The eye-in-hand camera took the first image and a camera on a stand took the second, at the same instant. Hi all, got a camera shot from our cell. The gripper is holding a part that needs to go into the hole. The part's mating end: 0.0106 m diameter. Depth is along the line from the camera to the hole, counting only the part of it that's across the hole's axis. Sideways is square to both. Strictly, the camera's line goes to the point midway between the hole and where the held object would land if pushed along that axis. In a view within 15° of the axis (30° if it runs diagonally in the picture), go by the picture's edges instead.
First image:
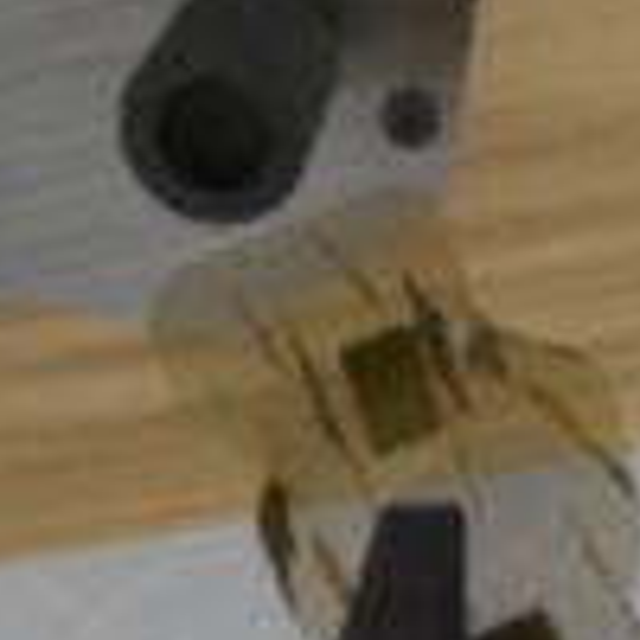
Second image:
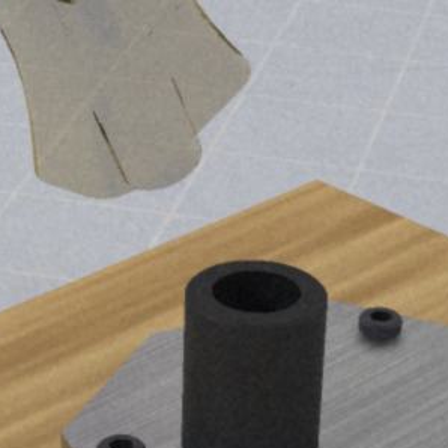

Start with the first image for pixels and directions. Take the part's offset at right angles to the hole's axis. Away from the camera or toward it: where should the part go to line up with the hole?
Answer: Toward it
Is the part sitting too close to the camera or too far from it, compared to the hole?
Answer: Too far
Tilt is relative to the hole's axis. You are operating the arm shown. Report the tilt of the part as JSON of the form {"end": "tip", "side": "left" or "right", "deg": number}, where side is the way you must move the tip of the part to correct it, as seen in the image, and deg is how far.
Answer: {"end": "tip", "side": "right", "deg": 22}
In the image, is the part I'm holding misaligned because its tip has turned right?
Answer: No
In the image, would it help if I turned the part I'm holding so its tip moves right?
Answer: Yes
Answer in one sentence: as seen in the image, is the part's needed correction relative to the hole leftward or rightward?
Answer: Its needed correction is leftward.
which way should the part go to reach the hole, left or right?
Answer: left
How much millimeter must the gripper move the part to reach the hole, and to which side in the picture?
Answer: 12 mm to the left
